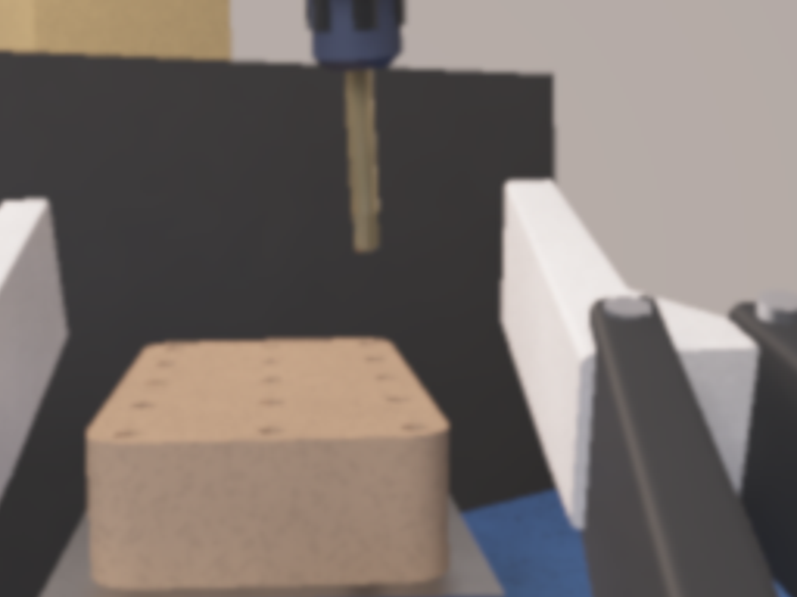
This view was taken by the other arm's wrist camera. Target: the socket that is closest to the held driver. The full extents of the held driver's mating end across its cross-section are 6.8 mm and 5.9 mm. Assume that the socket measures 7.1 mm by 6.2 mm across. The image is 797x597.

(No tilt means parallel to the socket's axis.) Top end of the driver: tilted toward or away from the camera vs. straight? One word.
toward
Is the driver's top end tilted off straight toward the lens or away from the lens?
Toward the lens, 12 degrees.
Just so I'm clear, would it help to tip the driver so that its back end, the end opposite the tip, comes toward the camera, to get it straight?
No
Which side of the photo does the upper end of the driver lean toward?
The left.
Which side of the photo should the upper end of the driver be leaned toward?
The right.
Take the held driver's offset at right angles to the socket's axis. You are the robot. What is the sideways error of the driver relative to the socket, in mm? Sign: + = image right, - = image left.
-8 mm
